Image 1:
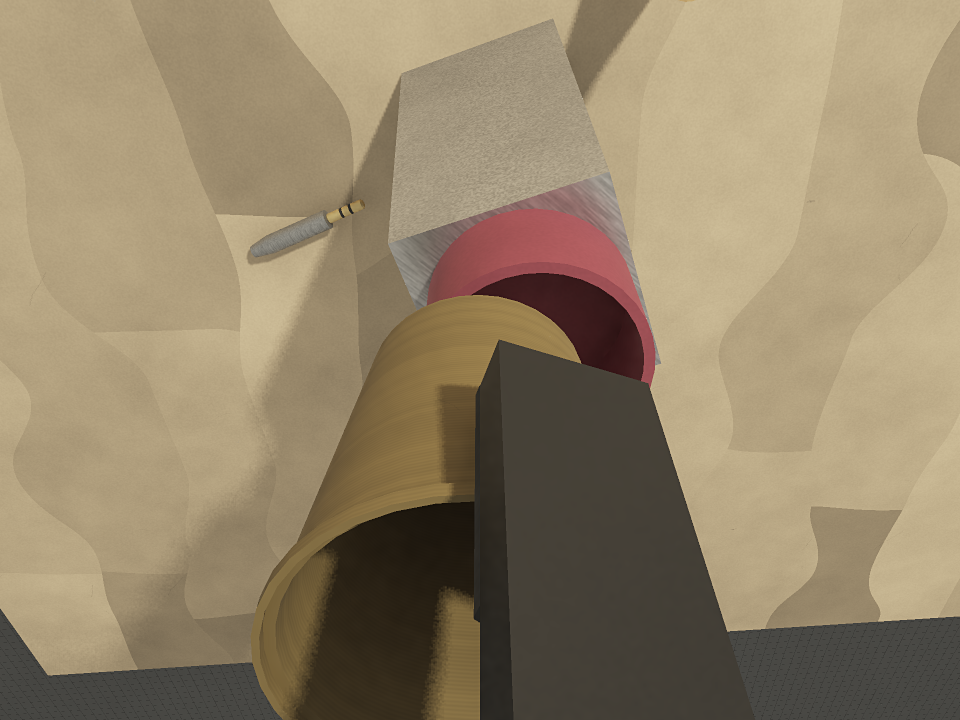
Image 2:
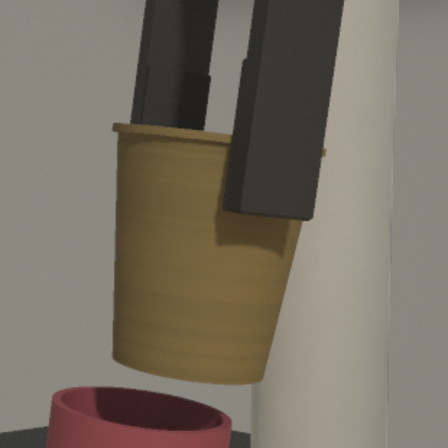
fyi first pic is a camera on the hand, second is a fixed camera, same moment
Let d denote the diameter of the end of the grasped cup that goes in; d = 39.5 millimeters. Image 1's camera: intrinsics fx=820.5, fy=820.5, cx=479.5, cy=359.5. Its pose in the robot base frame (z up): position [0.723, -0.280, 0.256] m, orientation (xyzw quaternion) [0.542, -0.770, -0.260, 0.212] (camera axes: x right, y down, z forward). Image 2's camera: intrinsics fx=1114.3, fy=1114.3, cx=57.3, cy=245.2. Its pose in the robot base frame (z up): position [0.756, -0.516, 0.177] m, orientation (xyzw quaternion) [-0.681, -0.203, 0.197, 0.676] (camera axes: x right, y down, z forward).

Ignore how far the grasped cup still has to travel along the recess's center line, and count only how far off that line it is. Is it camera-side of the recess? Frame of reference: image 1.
Yes.
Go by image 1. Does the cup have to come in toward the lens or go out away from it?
out
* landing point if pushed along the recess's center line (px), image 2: (181, 408)
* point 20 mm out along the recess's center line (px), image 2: (151, 331)
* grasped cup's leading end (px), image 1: (477, 390)
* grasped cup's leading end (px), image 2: (187, 366)
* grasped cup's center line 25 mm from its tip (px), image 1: (476, 477)
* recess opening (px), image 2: (141, 408)
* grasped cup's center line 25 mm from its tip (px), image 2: (199, 272)
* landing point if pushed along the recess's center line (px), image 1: (477, 358)
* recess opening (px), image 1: (537, 369)
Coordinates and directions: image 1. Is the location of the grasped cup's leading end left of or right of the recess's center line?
left
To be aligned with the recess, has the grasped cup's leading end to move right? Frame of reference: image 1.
yes
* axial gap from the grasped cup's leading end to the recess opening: 11.2 mm
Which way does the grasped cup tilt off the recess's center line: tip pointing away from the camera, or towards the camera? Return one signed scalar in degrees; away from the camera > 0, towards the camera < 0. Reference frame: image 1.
0
